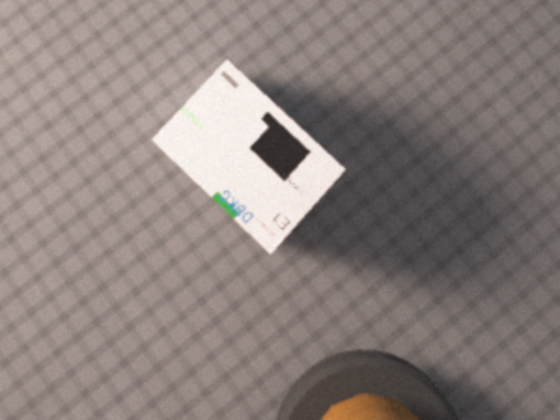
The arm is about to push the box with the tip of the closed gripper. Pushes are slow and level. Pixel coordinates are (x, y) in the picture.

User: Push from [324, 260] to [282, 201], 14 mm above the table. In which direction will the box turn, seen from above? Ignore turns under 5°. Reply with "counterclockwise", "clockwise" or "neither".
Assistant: neither

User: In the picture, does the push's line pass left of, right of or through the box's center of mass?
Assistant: Through it

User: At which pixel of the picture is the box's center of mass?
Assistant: [248, 155]

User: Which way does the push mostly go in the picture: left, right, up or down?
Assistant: up
